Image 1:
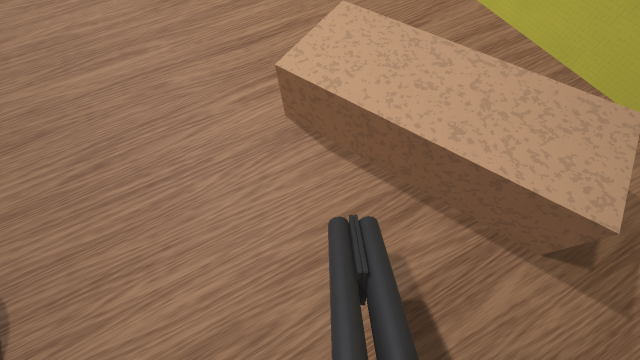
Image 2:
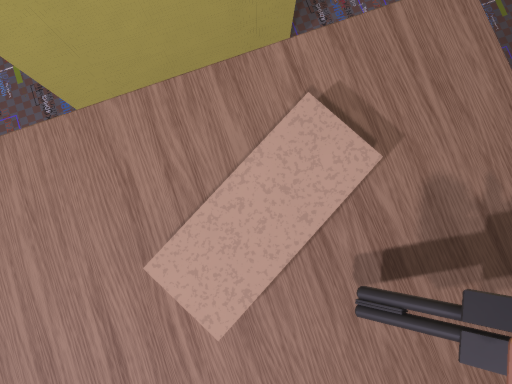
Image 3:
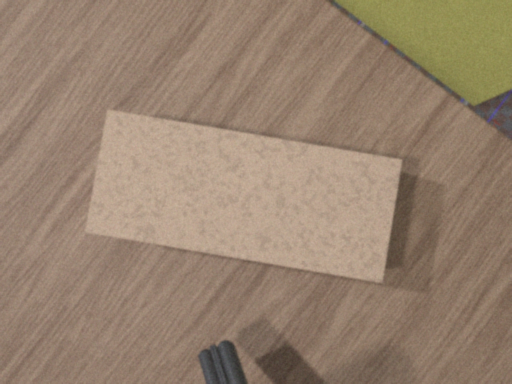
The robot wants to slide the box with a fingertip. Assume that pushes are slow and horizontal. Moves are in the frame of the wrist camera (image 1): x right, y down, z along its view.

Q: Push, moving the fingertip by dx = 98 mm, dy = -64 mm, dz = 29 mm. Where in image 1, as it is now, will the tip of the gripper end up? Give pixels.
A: [515, 110]

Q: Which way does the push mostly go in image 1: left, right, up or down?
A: right

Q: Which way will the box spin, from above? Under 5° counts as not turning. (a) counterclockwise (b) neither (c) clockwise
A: a
